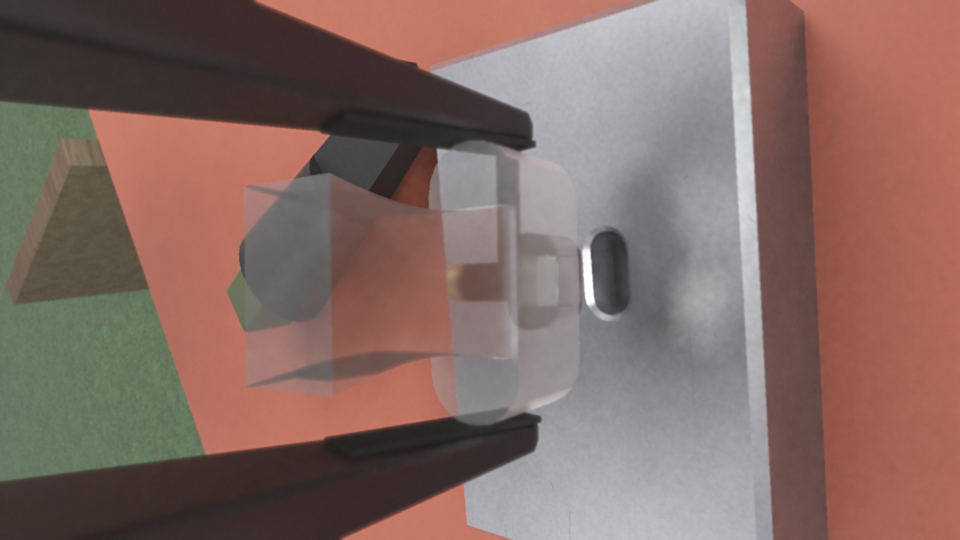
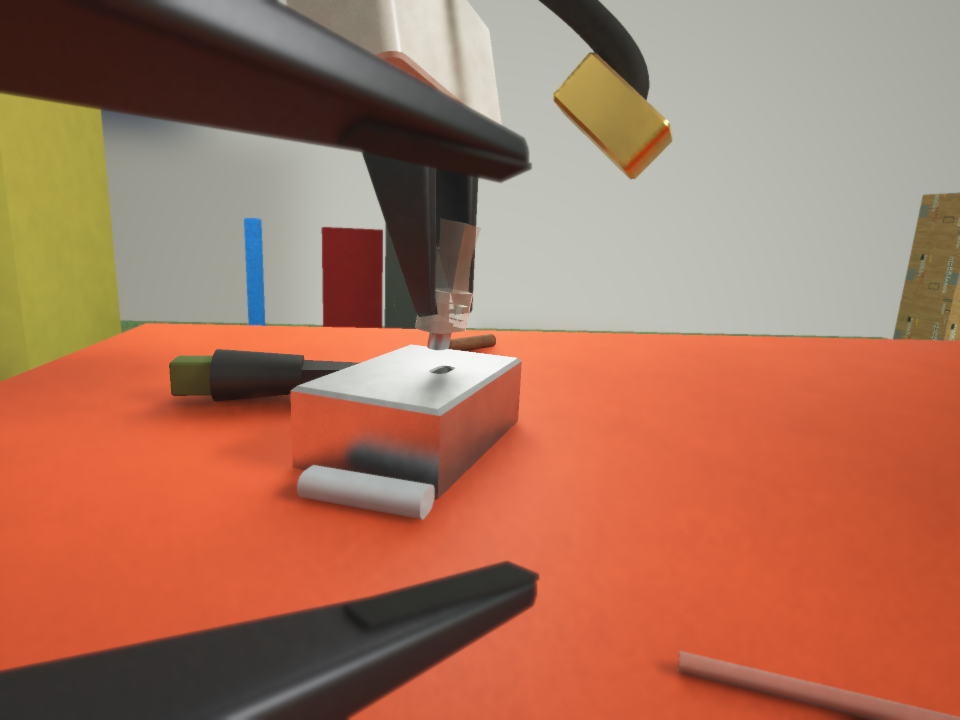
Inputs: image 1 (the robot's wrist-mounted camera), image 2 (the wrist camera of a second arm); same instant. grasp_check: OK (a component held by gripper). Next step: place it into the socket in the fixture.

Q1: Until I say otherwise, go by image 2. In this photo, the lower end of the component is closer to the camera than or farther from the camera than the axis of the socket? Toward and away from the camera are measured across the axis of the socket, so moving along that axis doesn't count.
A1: Farther
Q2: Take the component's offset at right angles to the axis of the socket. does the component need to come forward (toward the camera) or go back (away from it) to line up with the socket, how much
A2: forward, 0.9 mm
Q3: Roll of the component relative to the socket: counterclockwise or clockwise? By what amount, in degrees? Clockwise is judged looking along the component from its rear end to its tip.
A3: 0°
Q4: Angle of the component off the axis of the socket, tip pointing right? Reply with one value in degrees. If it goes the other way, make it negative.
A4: -9
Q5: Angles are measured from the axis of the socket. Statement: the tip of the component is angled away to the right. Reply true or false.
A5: false
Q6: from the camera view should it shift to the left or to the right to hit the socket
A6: to the right
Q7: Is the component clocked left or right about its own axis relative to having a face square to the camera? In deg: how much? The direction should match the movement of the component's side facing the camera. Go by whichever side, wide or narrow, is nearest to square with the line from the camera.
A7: Left, 23°
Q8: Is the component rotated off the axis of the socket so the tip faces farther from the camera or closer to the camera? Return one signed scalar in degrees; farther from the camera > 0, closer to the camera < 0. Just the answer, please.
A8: -2
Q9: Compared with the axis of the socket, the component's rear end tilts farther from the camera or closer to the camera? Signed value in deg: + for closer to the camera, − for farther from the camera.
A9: -2
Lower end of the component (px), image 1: [563, 280]
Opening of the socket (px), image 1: [606, 273]
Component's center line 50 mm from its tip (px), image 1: [349, 284]
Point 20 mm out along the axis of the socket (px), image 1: [541, 286]
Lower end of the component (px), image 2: [437, 348]
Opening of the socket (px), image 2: [442, 369]
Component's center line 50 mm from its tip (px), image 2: [457, 241]
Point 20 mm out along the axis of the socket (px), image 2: [443, 327]
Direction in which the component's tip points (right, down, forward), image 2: [-0.20, 0.97, 0.17]
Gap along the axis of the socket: 10.0 mm
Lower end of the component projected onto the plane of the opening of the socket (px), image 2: [437, 368]
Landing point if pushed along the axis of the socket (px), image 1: [594, 274]
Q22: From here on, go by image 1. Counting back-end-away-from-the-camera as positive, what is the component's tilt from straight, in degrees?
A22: -8 degrees
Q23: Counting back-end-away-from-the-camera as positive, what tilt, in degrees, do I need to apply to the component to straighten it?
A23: 8 degrees
